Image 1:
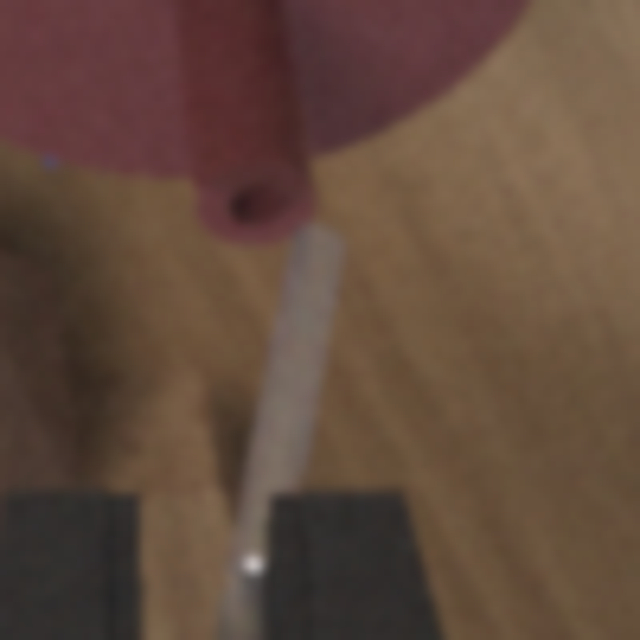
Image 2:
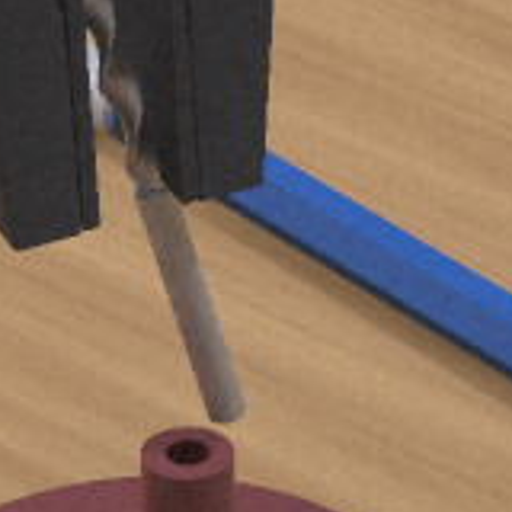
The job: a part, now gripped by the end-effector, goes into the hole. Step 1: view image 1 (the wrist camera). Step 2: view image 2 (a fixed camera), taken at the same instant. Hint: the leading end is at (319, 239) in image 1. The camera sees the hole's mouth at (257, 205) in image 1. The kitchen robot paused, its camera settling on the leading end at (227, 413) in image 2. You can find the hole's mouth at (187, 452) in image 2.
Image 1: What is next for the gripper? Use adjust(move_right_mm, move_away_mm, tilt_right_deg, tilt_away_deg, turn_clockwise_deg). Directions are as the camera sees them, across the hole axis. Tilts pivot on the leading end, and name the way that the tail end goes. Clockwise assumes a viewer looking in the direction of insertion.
adjust(-3.4, -0.6, 15, 2, 0)
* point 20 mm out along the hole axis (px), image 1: (296, 487)
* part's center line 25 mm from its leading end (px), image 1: (250, 606)
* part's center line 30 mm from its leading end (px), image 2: (129, 117)
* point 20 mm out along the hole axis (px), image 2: (185, 235)
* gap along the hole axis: 3 mm
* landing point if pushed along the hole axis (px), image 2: (228, 442)
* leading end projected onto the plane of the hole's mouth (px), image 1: (313, 204)

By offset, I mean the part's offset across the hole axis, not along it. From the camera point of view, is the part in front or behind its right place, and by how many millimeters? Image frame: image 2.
Behind, 1 mm
